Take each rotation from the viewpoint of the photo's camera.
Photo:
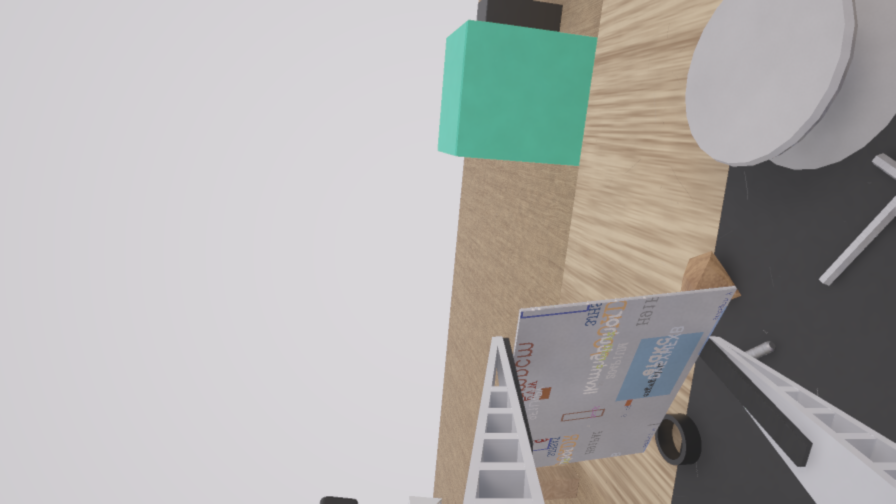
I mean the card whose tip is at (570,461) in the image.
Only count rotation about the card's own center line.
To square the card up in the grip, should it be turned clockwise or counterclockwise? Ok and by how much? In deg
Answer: Clockwise, 8°

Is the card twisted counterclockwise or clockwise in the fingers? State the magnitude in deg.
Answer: Counterclockwise, 8°
